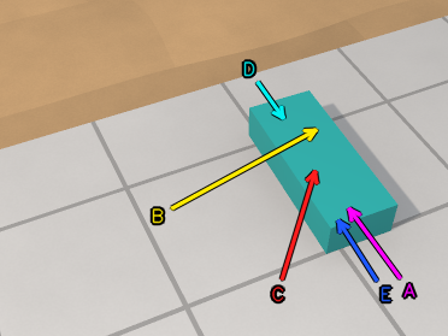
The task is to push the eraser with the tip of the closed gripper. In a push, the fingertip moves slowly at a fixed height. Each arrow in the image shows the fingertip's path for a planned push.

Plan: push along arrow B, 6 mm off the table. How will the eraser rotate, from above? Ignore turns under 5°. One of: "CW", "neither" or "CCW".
CW
